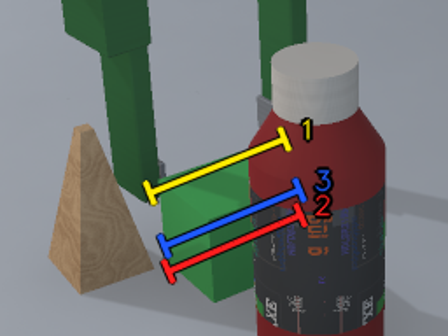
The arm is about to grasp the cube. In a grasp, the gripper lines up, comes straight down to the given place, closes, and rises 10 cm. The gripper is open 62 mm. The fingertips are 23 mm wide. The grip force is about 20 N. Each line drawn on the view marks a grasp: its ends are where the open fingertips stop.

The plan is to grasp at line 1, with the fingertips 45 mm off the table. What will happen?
The fingers miss it, and close on air.
